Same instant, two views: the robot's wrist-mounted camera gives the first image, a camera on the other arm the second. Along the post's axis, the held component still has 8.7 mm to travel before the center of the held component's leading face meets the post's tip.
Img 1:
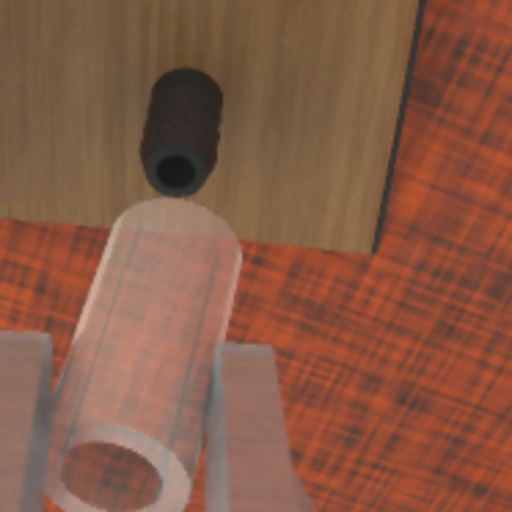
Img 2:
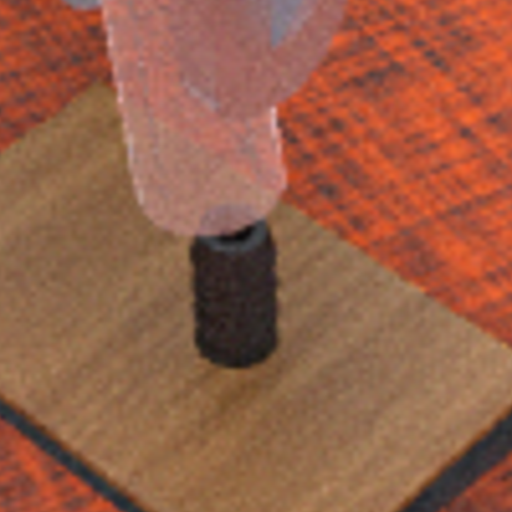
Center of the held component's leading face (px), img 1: (175, 250)
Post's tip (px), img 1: (175, 172)
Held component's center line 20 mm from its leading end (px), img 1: (134, 392)
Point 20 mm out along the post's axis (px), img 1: (156, 294)
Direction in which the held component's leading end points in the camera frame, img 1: [0.20, -0.73, 0.65]
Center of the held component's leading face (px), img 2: (210, 186)
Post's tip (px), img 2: (232, 227)
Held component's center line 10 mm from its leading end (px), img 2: (197, 102)
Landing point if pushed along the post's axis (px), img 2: (213, 253)
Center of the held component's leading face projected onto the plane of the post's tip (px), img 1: (182, 200)
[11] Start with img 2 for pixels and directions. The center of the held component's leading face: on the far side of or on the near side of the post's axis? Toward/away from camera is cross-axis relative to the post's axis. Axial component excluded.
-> Near side
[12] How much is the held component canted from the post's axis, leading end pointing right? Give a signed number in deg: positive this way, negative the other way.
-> 5
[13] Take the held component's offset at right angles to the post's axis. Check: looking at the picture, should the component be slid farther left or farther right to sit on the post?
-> Farther right
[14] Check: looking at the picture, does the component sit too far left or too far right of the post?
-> Too far left
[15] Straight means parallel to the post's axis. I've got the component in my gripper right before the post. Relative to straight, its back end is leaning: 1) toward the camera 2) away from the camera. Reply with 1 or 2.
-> 2
